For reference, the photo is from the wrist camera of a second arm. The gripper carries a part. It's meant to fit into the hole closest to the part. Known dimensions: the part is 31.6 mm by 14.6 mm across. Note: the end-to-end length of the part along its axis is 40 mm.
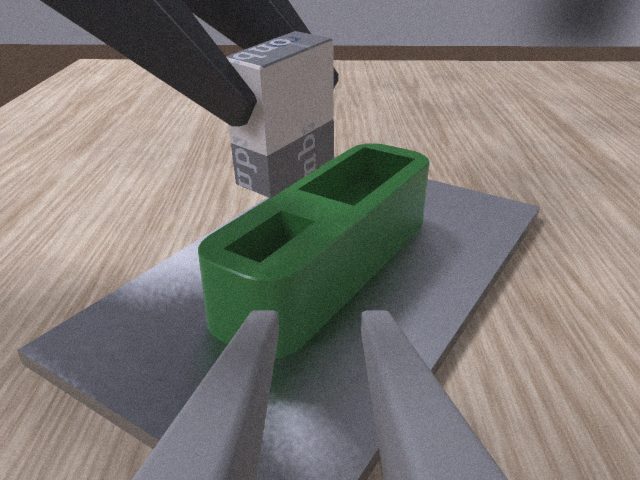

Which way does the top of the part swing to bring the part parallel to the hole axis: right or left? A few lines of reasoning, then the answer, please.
Leading end at (286, 171)
30 mm back along its center line: (281, 81)
If it were straight, that would be at (283, 78)
The difference has a component of 3.1 px left
At about 3.41 px/mm, that's 3.1 / 3.41 = 0.9 mm
Its top leans asin(0.9 / 30) = 2° that way, so its leading end points right
Answer: right
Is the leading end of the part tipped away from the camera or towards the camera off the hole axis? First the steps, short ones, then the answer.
If it were straight, the part would be seen about 66° from end-on
It's seen about 61° from end-on
Its top leans 66 - 61 = 5° towards the camera, so its leading end points away from the camera
Answer: away
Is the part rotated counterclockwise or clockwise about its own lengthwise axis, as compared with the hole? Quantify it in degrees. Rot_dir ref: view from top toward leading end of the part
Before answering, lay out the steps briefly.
Across its leading end, its midline runs from (271, 166) to (302, 178)
Matched to the hole, that would run from (269, 166) to (304, 177)
So it's rolled about 5° clockwise
Answer: clockwise, 5°
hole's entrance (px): (271, 234)
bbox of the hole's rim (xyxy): [222, 210, 315, 262]
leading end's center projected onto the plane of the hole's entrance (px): (288, 235)
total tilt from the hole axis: 5°
